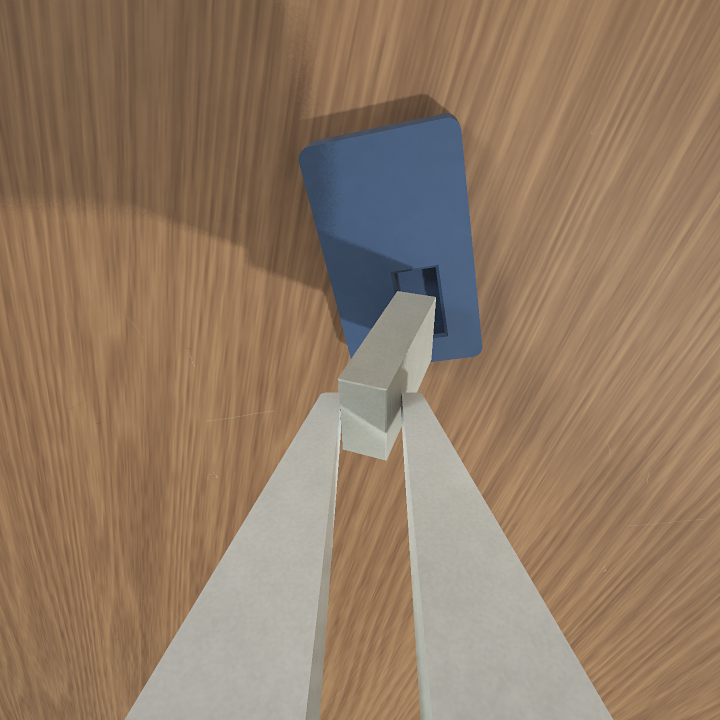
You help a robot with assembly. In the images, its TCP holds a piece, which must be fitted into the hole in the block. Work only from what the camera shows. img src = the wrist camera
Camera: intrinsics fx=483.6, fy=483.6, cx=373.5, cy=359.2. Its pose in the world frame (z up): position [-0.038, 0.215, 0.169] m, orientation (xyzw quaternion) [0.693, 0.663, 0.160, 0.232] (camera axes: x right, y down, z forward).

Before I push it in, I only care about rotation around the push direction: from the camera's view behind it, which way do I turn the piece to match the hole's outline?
Counterclockwise
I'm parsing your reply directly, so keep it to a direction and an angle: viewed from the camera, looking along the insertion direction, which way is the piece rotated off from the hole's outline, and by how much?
clockwise 12°
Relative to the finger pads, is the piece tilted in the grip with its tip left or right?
Right
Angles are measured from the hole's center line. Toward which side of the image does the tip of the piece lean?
Right
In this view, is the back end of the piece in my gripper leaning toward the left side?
Yes
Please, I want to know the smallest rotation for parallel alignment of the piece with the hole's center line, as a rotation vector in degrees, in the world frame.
[-15, -2, 0]
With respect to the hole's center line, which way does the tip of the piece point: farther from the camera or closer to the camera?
Closer
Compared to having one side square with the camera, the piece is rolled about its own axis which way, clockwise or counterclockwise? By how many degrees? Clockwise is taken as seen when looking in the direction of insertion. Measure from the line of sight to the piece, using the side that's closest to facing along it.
22 degrees counterclockwise
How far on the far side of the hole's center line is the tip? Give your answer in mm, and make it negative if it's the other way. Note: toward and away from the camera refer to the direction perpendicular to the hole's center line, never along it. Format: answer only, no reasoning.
2.6
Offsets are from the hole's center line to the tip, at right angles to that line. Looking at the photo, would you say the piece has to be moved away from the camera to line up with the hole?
No
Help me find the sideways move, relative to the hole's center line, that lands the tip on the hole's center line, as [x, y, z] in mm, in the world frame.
[-2.6, 1.7, 0.0]
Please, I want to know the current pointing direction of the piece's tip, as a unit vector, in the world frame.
[-0.03, 0.25, -0.97]
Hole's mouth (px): [420, 305]
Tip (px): [415, 326]
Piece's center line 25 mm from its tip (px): [392, 366]
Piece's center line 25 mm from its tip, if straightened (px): [414, 366]
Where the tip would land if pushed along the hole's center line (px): [415, 311]
